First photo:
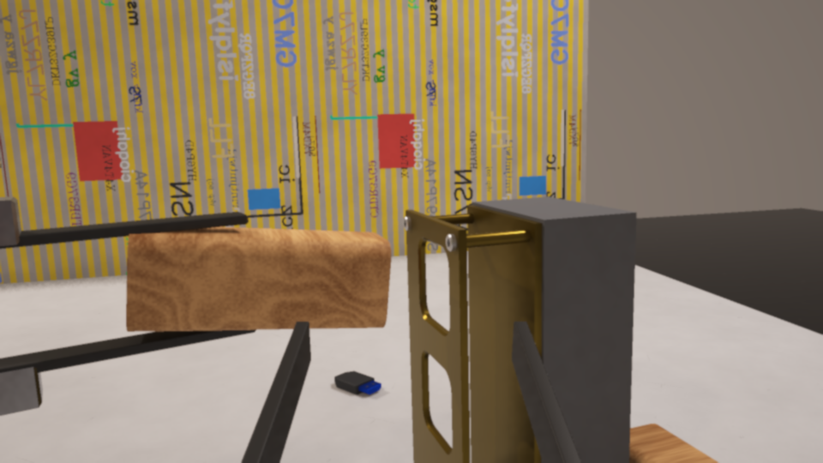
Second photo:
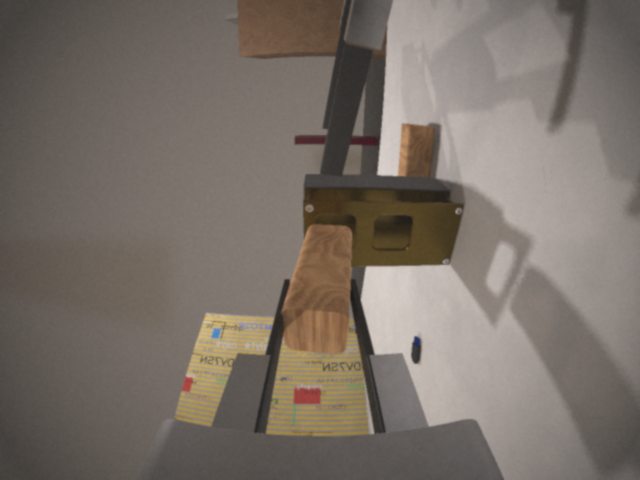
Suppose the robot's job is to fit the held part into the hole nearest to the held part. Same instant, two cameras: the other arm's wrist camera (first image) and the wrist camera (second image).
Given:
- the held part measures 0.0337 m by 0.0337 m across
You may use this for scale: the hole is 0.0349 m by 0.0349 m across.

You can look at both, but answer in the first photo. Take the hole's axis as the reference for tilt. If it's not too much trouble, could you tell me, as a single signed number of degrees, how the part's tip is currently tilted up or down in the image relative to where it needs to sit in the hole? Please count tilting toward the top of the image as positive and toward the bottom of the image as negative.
-6°
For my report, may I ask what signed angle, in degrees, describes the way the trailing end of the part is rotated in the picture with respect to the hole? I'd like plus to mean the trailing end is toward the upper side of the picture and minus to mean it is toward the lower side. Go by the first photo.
+6°
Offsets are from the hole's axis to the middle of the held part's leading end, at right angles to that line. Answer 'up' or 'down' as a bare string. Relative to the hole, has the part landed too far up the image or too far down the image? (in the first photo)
up
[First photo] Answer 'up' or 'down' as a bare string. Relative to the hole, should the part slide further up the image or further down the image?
down
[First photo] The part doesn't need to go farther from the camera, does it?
Yes, it does.
